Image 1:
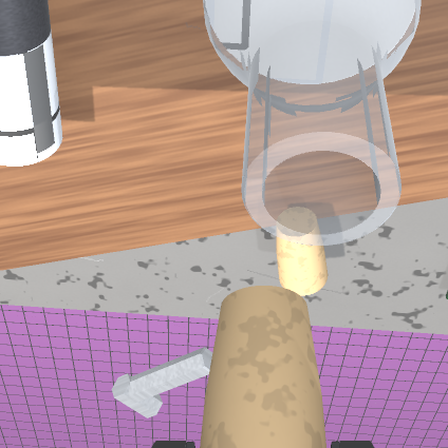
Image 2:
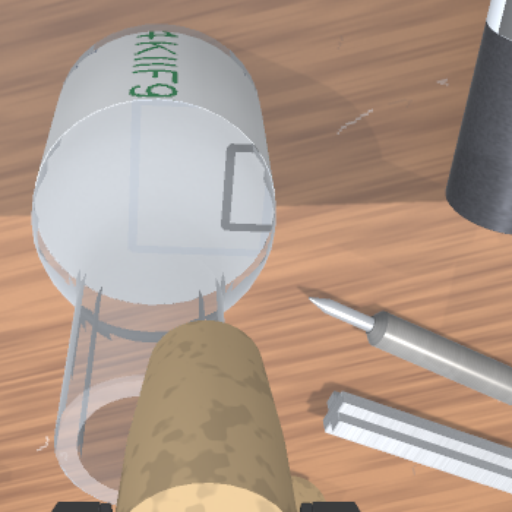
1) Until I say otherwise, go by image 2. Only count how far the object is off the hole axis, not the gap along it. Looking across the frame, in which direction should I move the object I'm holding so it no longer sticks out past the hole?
To the left.

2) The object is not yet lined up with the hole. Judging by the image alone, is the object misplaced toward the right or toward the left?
Toward the right

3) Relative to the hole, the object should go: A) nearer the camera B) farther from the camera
B

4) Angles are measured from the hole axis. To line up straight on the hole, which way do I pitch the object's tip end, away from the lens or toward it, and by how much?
Toward the lens, 6.0°

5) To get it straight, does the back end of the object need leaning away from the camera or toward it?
Away from the camera
